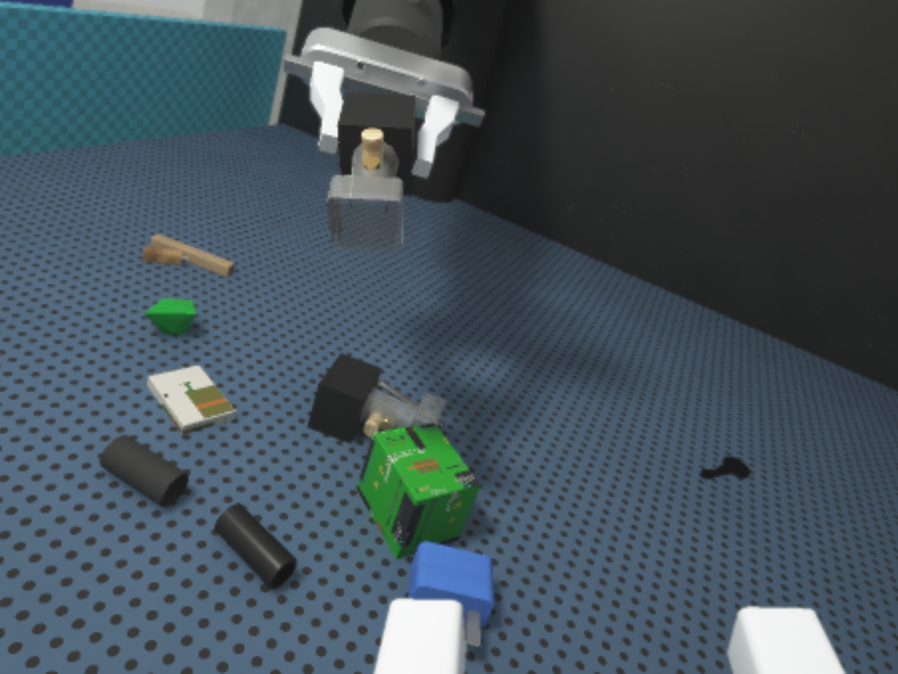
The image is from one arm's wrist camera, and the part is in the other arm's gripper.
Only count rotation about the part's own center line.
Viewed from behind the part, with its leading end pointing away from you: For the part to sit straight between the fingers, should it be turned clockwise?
no
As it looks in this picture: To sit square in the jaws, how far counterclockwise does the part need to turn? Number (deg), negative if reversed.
-14.5
